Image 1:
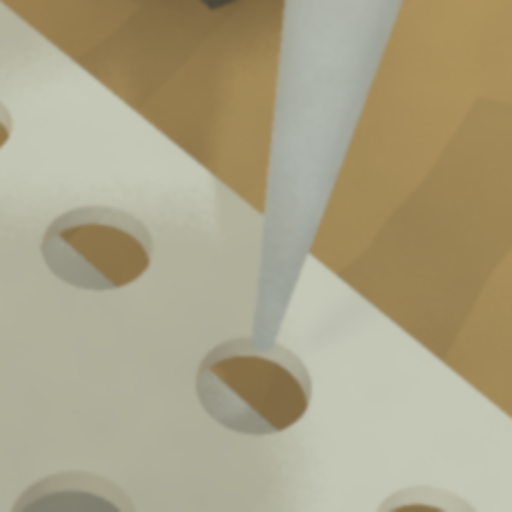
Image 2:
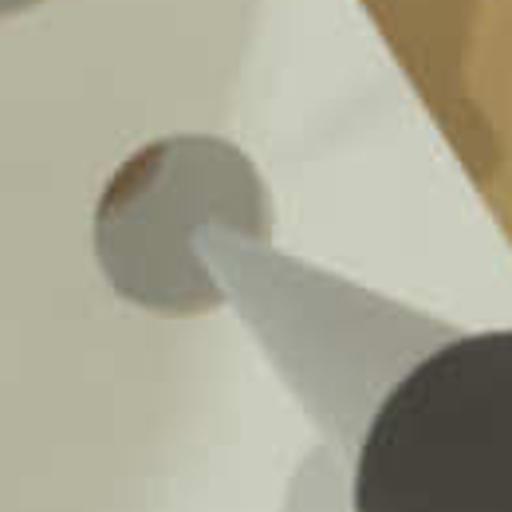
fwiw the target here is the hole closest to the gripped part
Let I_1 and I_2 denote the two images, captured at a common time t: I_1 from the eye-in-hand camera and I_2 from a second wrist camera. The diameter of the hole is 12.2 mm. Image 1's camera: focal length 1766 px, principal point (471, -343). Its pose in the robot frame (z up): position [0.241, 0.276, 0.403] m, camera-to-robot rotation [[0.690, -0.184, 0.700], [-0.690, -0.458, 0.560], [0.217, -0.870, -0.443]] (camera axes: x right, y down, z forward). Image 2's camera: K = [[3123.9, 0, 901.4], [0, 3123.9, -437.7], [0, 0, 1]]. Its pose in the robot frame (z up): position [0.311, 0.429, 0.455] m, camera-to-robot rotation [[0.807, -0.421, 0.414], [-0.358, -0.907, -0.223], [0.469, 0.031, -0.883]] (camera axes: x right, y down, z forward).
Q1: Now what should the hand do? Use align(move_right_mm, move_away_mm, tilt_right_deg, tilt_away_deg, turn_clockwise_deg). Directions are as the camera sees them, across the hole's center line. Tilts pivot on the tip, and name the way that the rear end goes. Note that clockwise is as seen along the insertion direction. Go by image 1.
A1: align(0.1, -0.3, 0, 0, 0)
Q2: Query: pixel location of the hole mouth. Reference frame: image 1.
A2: (254, 384)
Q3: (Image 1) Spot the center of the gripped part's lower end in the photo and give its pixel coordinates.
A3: (262, 343)
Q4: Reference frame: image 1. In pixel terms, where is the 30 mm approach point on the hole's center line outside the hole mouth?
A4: (304, 171)
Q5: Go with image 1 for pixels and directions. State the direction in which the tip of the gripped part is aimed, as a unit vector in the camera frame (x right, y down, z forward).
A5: [-0.21, 0.87, 0.44]
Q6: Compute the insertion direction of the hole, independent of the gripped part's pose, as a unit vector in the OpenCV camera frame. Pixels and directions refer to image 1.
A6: [-0.22, 0.87, 0.44]
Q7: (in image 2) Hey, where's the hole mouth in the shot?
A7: (185, 225)
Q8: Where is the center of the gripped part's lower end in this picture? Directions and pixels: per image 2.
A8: (209, 240)
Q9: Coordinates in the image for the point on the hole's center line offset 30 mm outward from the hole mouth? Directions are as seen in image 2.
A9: (323, 338)
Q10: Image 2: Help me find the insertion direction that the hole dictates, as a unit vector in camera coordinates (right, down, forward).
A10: [-0.47, -0.03, 0.88]
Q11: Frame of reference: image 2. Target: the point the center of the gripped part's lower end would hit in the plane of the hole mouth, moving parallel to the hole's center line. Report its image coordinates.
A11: (185, 221)
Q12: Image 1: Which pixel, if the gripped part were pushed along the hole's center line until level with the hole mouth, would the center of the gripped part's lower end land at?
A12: (253, 382)
